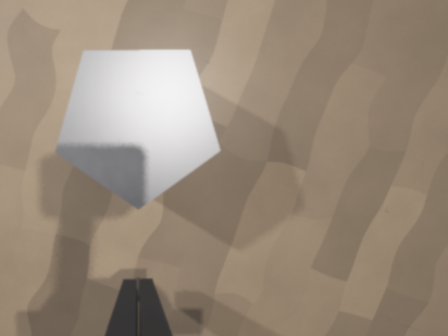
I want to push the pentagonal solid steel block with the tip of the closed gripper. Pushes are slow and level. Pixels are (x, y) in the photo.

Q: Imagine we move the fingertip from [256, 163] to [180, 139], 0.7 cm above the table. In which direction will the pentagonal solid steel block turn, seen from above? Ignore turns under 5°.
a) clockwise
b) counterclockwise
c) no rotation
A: c
